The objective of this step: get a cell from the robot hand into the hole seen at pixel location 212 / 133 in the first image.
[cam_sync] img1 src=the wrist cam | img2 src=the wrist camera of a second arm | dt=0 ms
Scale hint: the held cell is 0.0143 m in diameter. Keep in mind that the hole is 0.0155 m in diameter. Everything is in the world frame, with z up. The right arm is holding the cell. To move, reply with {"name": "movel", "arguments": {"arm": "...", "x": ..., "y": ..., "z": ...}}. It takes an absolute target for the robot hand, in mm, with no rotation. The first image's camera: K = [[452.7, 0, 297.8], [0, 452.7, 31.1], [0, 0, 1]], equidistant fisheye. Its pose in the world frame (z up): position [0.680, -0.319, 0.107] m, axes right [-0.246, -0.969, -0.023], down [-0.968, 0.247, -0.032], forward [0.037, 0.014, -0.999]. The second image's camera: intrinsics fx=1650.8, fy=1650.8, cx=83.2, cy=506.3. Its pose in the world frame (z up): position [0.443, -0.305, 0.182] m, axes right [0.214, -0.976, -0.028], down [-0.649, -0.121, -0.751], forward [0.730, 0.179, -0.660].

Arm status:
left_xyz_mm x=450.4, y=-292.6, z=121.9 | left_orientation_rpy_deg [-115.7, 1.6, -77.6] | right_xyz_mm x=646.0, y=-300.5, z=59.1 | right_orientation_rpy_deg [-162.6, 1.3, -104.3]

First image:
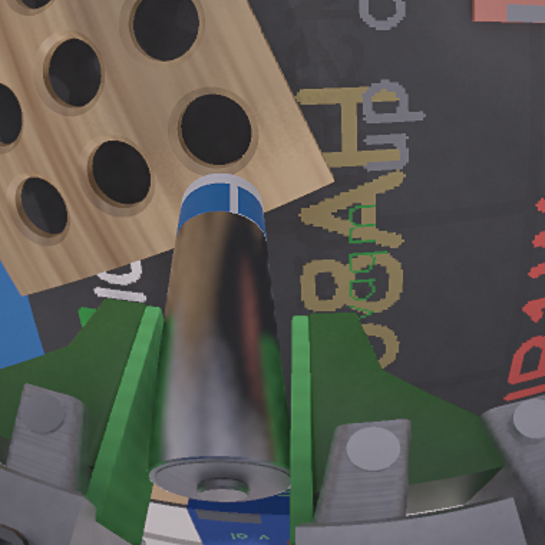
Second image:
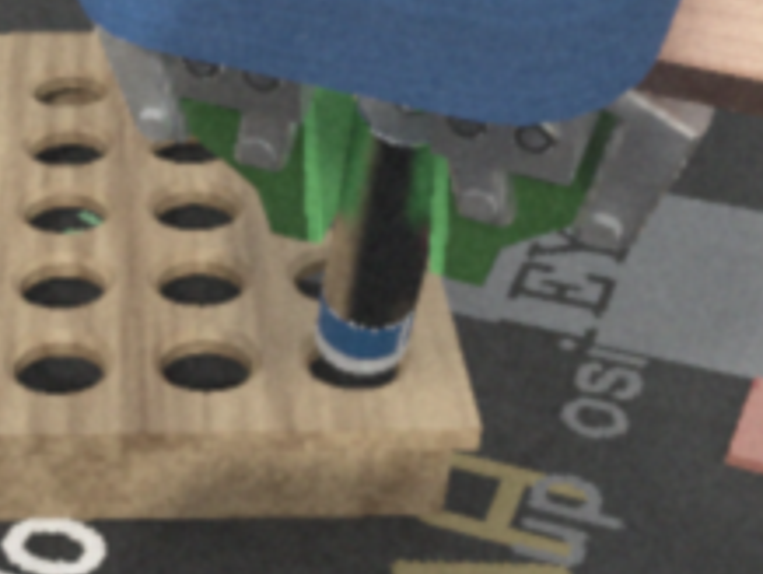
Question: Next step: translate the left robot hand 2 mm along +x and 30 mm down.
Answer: {"name": "movel", "arguments": {"arm": "left", "x": 452.4, "y": -292.6, "z": 91.9}}
